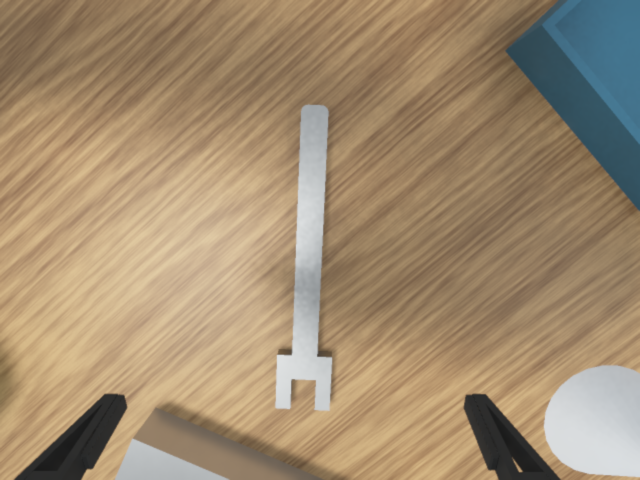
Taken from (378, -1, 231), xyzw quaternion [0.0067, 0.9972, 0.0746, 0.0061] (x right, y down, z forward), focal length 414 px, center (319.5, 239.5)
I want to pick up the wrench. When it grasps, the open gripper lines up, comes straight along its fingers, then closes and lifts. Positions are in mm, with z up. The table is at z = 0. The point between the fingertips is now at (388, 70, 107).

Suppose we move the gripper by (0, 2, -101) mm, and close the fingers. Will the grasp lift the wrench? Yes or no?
Yes

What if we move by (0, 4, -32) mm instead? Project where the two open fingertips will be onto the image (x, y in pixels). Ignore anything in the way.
(164, 366) and (437, 366)
